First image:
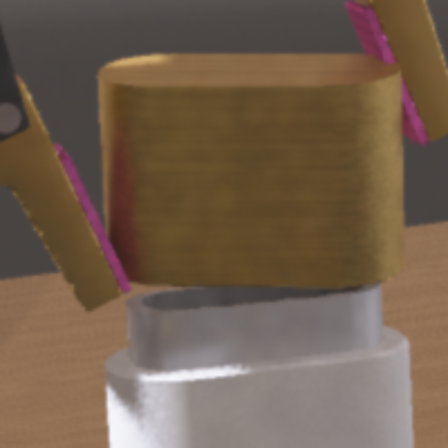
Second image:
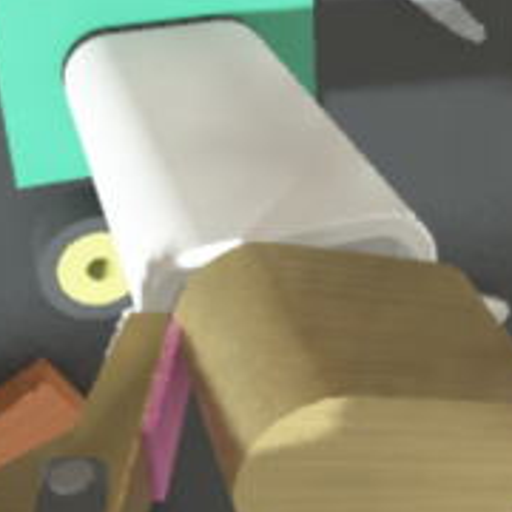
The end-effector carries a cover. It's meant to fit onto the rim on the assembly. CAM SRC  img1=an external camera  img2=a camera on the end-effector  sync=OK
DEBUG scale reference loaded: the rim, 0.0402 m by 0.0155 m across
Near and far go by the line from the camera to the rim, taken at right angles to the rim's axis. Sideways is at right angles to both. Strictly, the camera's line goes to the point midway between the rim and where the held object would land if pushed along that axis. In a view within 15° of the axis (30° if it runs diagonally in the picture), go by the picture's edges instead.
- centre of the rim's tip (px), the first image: (253,292)
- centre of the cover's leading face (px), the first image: (255,265)
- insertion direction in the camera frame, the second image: [-0.36, -0.44, 0.82]
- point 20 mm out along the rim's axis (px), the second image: (363,407)
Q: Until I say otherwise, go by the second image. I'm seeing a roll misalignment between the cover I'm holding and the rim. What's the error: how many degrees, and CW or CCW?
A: 21° CW
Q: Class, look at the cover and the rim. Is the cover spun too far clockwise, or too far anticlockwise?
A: clockwise
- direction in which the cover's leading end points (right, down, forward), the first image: [0.04, 0.97, 0.25]
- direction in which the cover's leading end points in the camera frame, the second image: [-0.36, -0.51, 0.78]
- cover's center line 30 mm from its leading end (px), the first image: (249,79)
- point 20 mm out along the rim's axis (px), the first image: (246,166)
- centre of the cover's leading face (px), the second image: (331,313)
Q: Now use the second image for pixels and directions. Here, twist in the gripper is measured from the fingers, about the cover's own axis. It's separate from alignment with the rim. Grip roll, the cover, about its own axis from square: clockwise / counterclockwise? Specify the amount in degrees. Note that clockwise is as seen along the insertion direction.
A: clockwise, 22 deg
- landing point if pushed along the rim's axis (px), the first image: (256,286)
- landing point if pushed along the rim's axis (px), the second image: (324,301)
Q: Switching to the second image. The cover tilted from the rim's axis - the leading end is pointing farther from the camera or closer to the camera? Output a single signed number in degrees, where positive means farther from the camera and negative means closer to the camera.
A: -5
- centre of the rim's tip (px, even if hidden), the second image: (316,326)
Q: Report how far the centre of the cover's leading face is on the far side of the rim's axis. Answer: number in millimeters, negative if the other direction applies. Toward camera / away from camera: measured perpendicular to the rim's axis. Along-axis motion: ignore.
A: -3
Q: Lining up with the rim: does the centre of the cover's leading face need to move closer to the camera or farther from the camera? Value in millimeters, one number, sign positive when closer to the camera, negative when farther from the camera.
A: -3
